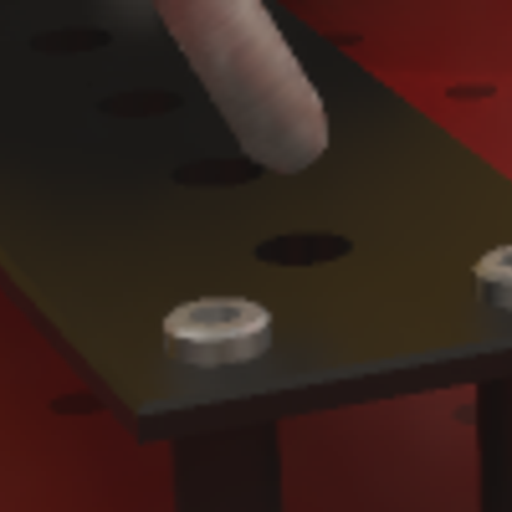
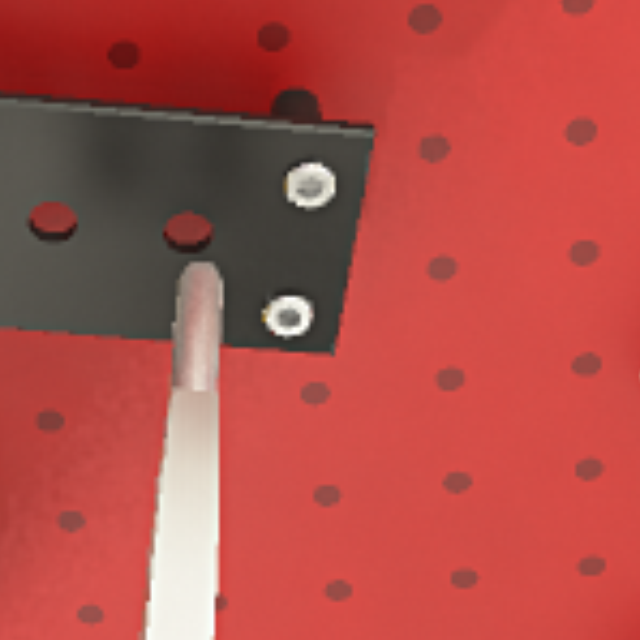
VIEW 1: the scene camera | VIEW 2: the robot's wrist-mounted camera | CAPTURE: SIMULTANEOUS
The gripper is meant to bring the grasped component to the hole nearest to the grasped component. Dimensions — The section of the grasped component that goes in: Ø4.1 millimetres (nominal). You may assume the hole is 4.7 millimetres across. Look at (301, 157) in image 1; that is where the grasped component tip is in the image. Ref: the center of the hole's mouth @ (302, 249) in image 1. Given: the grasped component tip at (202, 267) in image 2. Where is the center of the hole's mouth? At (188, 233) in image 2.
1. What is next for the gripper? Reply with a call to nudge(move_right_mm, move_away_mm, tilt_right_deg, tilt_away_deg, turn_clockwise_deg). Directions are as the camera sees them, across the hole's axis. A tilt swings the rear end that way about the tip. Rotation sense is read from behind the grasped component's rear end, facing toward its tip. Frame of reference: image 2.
nudge(-1.1, -0.3, 6, -27, 0)
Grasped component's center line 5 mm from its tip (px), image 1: (246, 67)
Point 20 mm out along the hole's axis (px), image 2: (194, 384)
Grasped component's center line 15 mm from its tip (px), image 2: (190, 435)
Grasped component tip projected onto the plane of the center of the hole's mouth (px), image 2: (200, 236)
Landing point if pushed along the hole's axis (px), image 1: (307, 257)
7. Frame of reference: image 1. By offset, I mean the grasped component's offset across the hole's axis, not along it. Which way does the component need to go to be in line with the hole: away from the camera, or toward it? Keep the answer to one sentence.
It needs to go away from the camera.
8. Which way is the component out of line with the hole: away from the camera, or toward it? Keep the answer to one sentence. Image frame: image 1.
It is out of line toward the camera.
